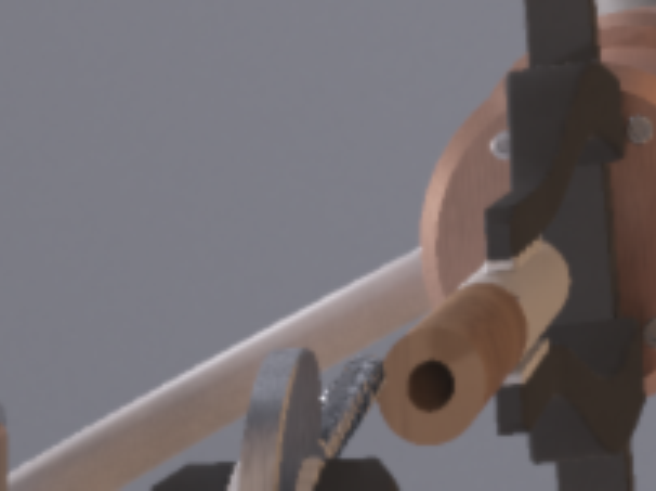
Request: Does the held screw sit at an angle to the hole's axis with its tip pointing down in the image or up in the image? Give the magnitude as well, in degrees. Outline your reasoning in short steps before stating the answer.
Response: Tip at (365, 376)
30 mm back along its center line: (300, 466)
If it were straight, that would be at (248, 480)
The difference has a component of 13.0 px up in the image
At about 12.28 px/mm, that's 13.0 / 12.28 = 1.1 mm
Its rear end leans asin(1.1 / 30) = 2° that way, so its tip points down in the image
Answer: Down, 2°

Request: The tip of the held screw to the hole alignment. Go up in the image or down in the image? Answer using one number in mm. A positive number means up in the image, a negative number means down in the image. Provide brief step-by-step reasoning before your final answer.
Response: Tip at (365, 376), hole at (430, 385)
Gap along the axis ≈ 2.7 mm
Pushed straight in, it lands at (373, 369)
Its miss has a component of 15.9 px up in the image
Scale that way ≈ 9.5 px/mm
Offset = 15.9 / 9.5 = 1.7 mm
Answer: -1.7

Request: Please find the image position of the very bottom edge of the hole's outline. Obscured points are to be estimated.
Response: (429, 412)

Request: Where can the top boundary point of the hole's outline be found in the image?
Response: (432, 359)

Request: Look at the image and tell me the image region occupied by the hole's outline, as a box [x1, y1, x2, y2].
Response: [406, 359, 454, 412]

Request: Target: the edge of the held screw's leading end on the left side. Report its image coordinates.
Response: (342, 377)

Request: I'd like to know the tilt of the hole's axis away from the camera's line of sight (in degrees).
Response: 22°

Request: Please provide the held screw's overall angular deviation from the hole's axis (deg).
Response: 9°
